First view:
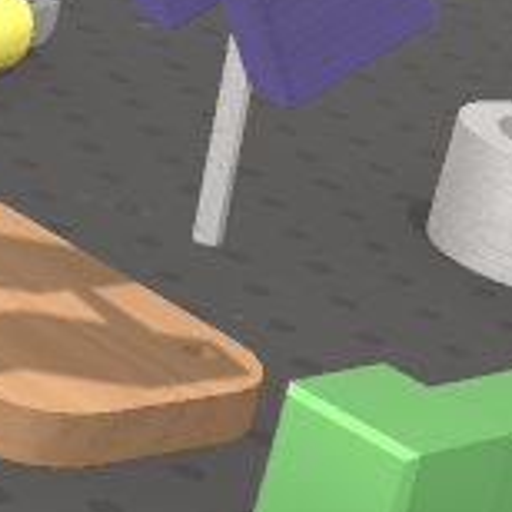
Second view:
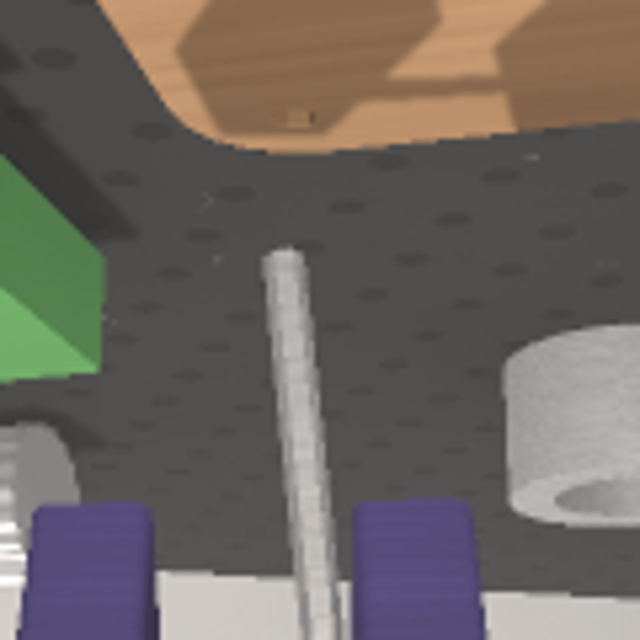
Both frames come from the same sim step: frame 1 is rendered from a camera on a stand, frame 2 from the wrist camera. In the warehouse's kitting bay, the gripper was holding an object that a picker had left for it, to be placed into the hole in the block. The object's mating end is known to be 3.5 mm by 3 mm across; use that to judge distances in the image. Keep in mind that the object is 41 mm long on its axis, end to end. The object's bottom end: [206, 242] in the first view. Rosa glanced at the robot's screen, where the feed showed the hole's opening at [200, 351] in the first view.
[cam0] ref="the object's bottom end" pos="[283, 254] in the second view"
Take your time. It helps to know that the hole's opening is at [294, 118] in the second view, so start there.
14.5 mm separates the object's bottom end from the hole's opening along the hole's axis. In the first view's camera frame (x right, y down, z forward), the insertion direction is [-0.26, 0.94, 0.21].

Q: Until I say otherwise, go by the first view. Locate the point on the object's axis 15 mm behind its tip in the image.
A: [230, 118]
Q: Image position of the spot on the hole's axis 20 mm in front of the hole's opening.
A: [242, 195]
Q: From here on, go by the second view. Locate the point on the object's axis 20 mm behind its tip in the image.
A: [306, 479]
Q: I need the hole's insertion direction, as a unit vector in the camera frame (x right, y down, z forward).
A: [-0.01, -0.97, 0.26]
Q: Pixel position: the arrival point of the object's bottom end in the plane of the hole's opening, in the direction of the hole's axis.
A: [281, 98]
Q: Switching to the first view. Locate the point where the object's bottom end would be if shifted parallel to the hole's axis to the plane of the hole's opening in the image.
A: [176, 355]
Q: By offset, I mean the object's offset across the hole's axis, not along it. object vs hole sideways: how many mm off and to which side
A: 2.6 mm, left
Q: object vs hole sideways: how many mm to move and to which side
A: 2.6 mm, right
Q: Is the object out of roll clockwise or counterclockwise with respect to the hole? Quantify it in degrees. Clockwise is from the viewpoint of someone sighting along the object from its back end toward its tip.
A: Hard to tell from this view: somewhere between 29° clockwise and 9° counterclockwise. I'd look again from closer, or from another side.
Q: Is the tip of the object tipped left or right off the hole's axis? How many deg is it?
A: 4° right
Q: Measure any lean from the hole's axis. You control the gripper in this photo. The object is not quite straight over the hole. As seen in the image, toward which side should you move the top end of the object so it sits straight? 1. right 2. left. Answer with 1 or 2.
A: 1
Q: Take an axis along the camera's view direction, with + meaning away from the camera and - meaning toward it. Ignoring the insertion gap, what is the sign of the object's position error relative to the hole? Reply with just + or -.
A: -
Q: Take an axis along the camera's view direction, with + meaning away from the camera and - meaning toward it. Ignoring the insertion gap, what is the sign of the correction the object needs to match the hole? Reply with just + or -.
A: +
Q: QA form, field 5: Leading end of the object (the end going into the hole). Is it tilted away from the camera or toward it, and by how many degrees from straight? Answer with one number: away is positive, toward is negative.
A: -3°
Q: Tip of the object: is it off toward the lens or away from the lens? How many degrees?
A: Toward the lens, 3°
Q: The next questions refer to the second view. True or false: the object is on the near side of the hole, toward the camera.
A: True
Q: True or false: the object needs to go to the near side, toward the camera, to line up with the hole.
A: False
